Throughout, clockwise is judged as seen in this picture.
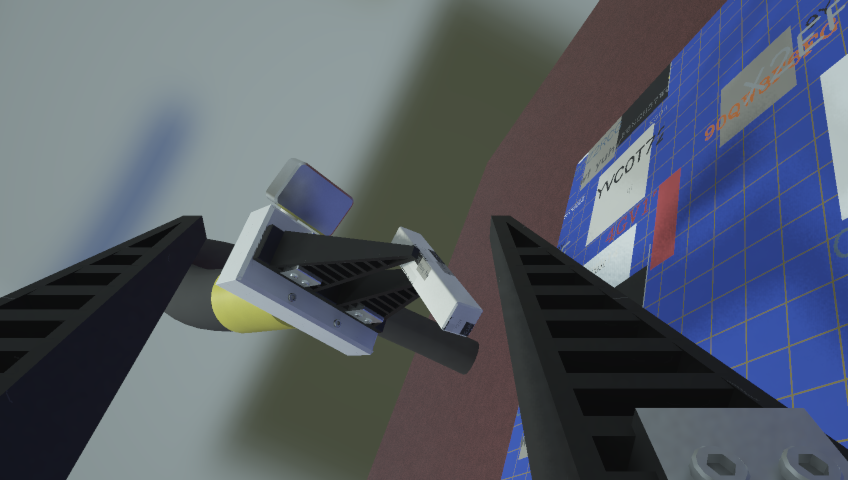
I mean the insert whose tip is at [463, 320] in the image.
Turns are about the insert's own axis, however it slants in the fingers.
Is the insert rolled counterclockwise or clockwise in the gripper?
counterclockwise
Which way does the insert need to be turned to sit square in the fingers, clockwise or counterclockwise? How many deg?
clockwise, 15°
